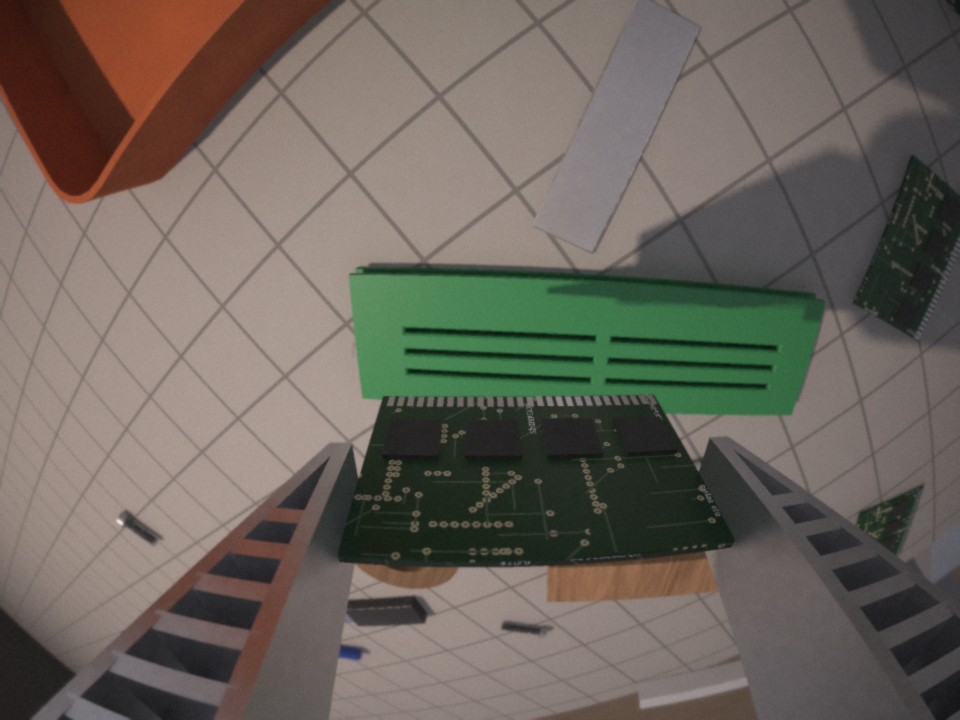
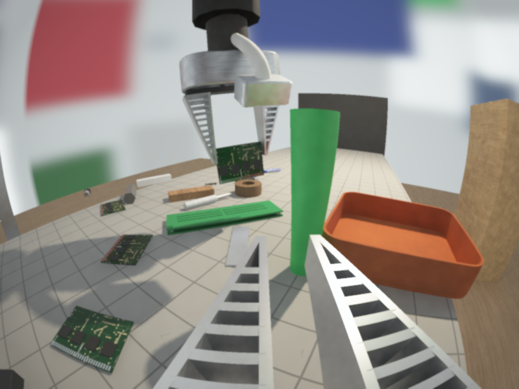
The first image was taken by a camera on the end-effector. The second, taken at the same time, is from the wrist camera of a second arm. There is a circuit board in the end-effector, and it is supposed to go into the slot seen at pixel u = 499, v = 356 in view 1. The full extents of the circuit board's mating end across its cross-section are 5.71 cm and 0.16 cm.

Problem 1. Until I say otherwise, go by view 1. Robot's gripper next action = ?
Swing the circuit board's tail end 6 degrees left, pivoting on its leading end. Move the circuit board 6.5 mm left and 13.2 mm farther from the camera. Then slide it straight in.
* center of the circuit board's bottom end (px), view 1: (521, 399)
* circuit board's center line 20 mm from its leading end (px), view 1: (531, 460)
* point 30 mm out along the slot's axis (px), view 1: (491, 410)
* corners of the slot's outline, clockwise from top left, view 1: (407, 349), (592, 357), (591, 363), (407, 354)
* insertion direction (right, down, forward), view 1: [0.10, -0.44, 0.89]
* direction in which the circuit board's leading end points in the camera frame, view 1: [0.00, -0.44, 0.90]
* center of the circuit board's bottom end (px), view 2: (242, 179)
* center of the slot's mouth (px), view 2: (244, 209)
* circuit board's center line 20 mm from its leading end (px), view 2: (240, 163)
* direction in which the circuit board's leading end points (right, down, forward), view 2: [0.09, 0.93, 0.36]
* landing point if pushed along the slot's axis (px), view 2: (243, 213)
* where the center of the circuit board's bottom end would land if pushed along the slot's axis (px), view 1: (524, 317)
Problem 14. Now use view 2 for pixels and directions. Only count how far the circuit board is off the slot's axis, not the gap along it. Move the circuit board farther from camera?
Yes
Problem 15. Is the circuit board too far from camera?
No
